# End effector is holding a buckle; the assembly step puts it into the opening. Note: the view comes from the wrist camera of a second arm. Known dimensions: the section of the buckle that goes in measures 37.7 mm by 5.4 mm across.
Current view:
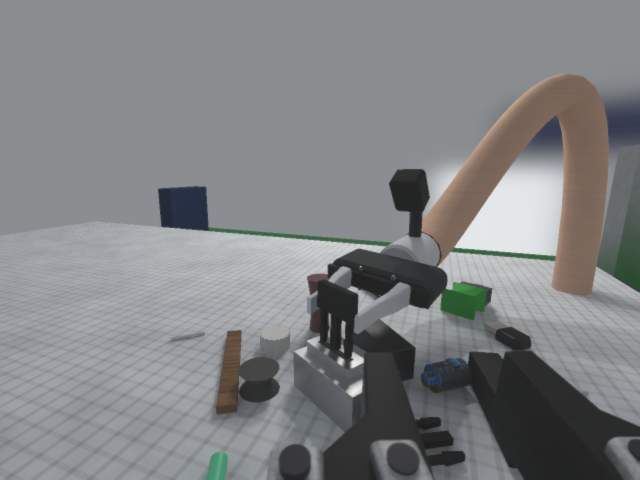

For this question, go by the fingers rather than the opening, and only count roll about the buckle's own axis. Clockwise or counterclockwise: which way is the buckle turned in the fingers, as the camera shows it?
clockwise

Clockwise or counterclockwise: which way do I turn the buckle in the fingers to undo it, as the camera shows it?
counterclockwise

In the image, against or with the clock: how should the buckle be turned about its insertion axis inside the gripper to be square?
against the clock
